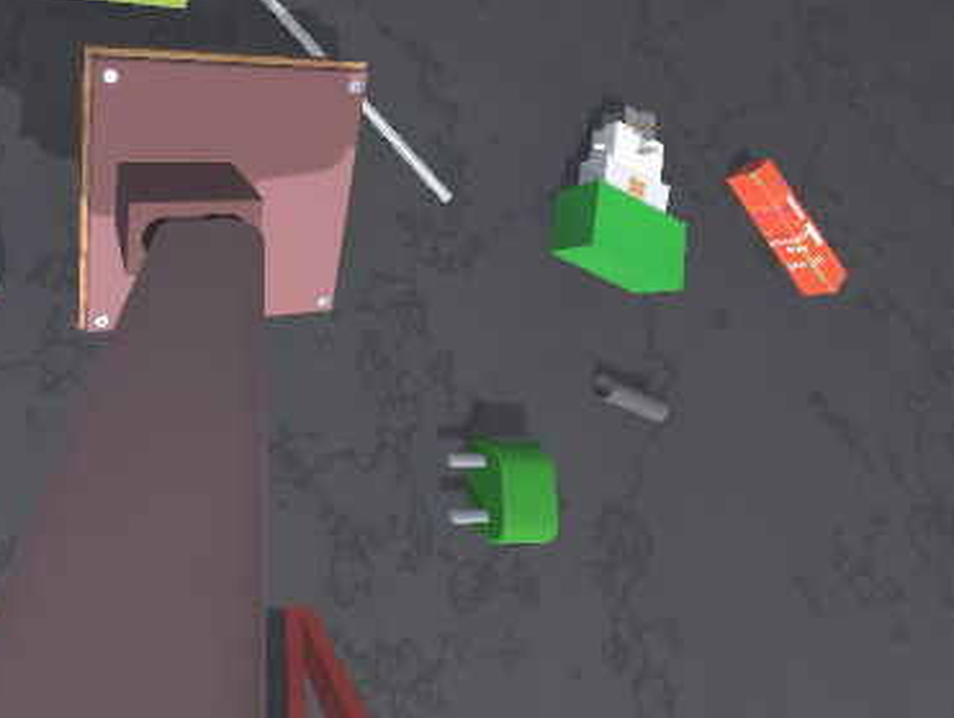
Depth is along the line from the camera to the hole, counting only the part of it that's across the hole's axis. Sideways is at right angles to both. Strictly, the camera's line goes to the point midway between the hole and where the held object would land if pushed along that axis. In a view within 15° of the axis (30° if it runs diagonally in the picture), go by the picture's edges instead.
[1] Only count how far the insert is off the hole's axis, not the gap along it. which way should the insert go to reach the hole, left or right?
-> left
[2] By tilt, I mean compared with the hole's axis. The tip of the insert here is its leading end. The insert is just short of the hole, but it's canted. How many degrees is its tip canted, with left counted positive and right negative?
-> -16.2°
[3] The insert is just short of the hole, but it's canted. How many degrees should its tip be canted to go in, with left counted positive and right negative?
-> +16.2°
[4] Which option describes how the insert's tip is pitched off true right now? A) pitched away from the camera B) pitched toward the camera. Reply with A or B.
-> A
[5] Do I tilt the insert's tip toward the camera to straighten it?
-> Yes.
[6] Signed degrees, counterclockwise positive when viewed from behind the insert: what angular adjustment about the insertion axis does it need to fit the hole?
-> -5.1
